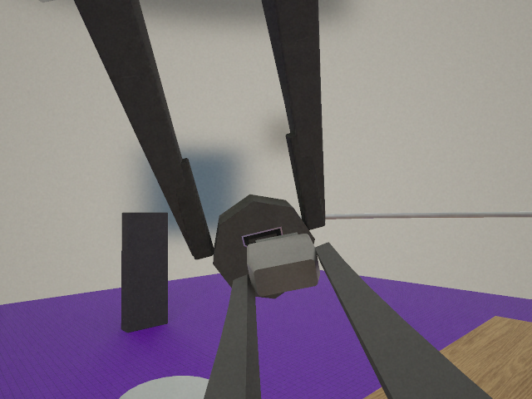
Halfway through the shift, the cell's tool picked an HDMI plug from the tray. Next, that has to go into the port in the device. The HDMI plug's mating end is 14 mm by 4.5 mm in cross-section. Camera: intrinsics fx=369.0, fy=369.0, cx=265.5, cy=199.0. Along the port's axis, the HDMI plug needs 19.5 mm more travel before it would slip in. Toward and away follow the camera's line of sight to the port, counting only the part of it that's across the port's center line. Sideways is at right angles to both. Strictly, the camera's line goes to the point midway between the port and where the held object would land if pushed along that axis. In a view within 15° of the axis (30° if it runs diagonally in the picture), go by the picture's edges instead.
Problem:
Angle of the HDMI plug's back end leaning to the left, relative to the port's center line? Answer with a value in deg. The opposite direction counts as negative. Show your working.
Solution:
Tip at (277,242)
20 mm back along its center line: (283,266)
If it were straight, that would be at (289,263)
The difference has a component of 6.5 px to the left
At about 3.56 px/mm, that's 6.5 / 3.56 = 1.8 mm
Its back end leans asin(1.8 / 20) = 5° that way, so its tip points to the right
=> 5
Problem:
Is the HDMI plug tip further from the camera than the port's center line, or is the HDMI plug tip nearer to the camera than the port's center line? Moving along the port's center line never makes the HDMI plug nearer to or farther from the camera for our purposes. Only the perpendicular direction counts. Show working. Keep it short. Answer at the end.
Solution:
Tip at (277,242), port at (263,238)
Gap along the axis ≈ 19.5 mm
Pushed straight in, it lands at (269,227)
Its miss has a component of 7.6 px nearer to the camera
Scale that way ≈ 2.48 px/mm
Offset = 7.6 / 2.48 = 3.1 mm
=> Nearer
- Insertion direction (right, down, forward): [-0.13, -0.18, 0.97]
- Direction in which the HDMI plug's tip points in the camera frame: [-0.05, -0.22, 0.97]
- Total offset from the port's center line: 5.1 mm
